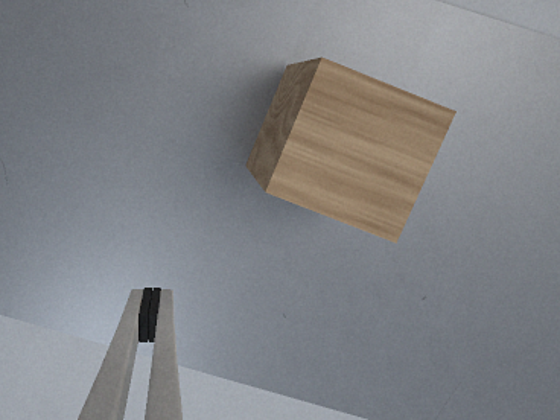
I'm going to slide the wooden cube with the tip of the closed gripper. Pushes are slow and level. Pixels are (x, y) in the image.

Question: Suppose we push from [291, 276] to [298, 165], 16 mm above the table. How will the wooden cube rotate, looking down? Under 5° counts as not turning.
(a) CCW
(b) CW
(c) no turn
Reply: b

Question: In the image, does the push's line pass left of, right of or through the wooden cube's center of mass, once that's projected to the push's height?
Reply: Left of it

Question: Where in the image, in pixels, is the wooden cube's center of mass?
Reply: [334, 142]

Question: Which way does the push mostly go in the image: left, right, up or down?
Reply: up
